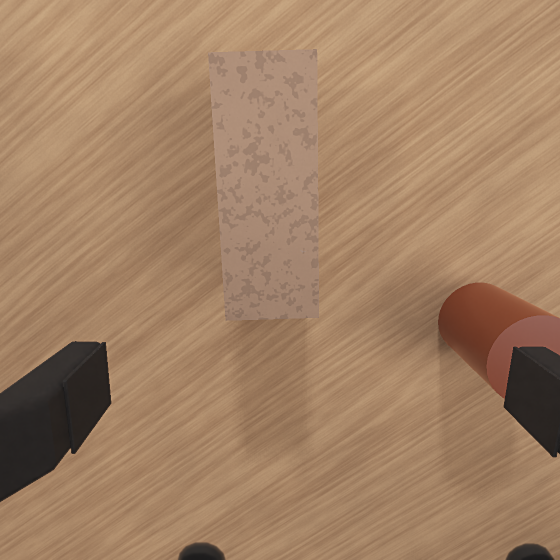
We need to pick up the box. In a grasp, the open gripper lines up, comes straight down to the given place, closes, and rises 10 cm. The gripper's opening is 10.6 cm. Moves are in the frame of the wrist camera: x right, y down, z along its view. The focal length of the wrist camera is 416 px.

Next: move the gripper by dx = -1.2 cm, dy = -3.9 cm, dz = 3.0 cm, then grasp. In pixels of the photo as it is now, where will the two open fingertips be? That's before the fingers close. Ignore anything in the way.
(110, 238) and (424, 243)

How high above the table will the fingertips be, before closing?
6.1 cm

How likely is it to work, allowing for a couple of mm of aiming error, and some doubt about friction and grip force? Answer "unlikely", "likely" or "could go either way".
could go either way

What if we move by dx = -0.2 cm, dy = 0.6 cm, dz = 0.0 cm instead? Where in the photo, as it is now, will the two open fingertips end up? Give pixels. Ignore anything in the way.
(101, 395) and (500, 399)

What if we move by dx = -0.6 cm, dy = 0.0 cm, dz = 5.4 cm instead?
(149, 342) and (418, 345)

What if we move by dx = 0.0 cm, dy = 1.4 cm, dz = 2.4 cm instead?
(140, 400) and (467, 403)
